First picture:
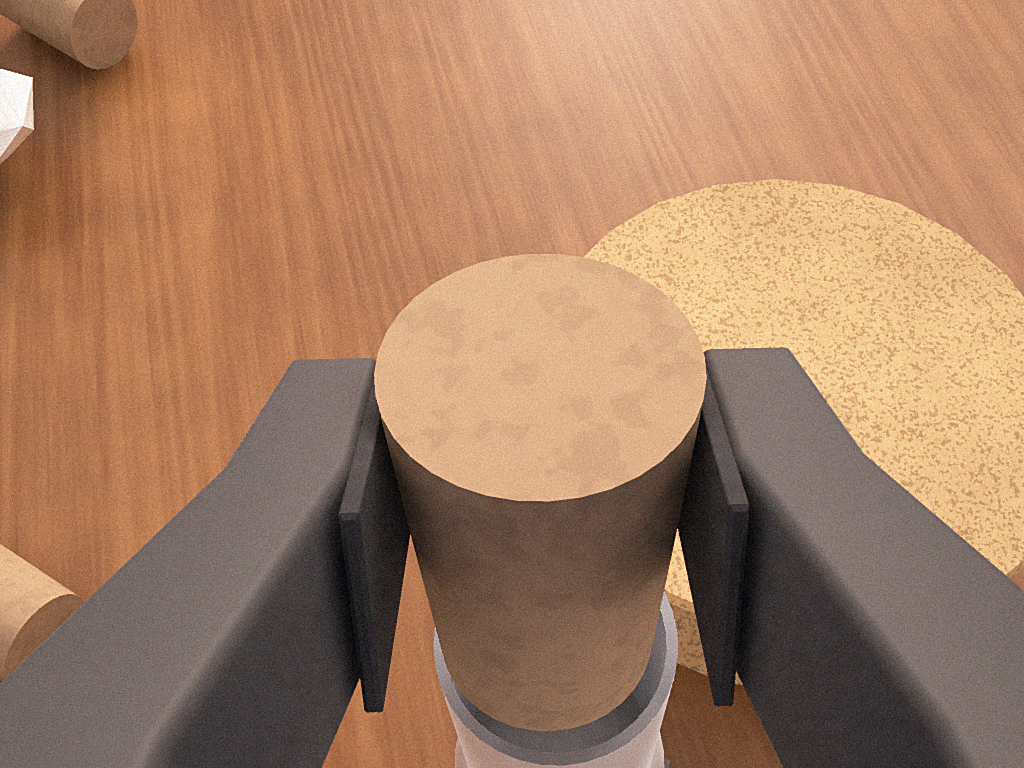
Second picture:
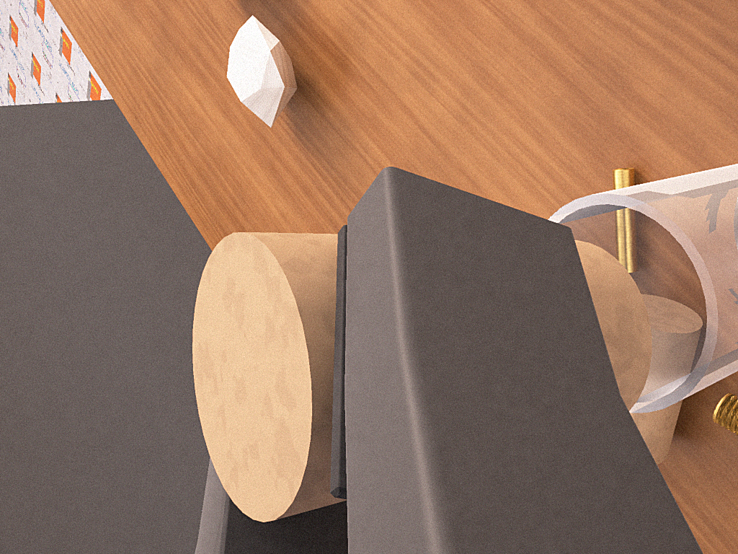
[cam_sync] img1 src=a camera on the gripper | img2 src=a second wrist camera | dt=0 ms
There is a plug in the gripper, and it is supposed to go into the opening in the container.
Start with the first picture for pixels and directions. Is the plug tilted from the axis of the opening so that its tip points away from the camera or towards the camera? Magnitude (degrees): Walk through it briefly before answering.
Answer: Tip at [546, 629]
30 mm back along its center line: [542, 472]
If it were straight, that would be at [540, 519]
The difference has a component of 48.6 px away from the camera
At about 9.83 px/mm, that's 48.6 / 9.83 = 4.9 mm
Its rear end leans asin(4.9 / 30) = 9° that way, so its tip points towards the camera
Final answer: towards, 9°

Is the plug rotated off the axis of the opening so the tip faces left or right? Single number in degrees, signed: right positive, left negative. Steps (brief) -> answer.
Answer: Tip at [546, 629]
30 mm back along its center line: [542, 472]
If it were straight, that would be at [540, 519]
The difference has a component of 4.0 px right
At about 10.86 px/mm, that's 4.0 / 10.86 = 0.4 mm
Its rear end leans asin(0.4 / 30) = 1° that way, so its tip points left
Final answer: -1

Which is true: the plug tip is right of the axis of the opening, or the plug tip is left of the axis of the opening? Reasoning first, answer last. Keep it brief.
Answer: Tip at [546, 629], opening at [555, 639]
Gap along the axis ≈ 8.7 mm
Pushed straight in, it lands at [547, 654]
Its miss has a component of 8.4 px left
Scale that way ≈ 8.26 px/mm
Offset = 8.4 / 8.26 = 1.0 mm
Final answer: left

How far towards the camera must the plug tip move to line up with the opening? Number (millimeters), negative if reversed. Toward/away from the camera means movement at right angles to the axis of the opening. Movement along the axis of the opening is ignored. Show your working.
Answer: The first picture: tip at [546, 629], opening at [555, 639]
The second picture: tip at [572, 335], opening at [611, 304]
Let g be the gap along the axis, d the offset away from the first picture's camera, and s the offset to the right in the first picture
s ≈ -1.0 mm
In the first picture it looks 1.1 mm out along the axis: 0.32 g + 0.95 d + 0.01 s = 1.1
In the second picture it looks 5.8 mm out along the axis: 0.61 g + 0.21 d - 0.76 s = 5.8
Solving: g = 8.9 mm, d = -1.8 mm
Final answer: -1.8

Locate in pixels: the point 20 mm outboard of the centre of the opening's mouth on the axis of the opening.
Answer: [553, 577]

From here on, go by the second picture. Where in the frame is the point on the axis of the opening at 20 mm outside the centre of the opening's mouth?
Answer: [509, 340]

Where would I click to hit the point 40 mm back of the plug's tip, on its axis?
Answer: [289, 369]

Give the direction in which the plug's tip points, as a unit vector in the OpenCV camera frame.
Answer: [0.84, -0.05, 0.54]

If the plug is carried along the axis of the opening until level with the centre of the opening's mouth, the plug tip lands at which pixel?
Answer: [613, 319]

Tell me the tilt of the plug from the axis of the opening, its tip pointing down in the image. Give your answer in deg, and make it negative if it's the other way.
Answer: 9

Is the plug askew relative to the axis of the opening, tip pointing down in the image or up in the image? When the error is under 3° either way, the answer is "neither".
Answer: down
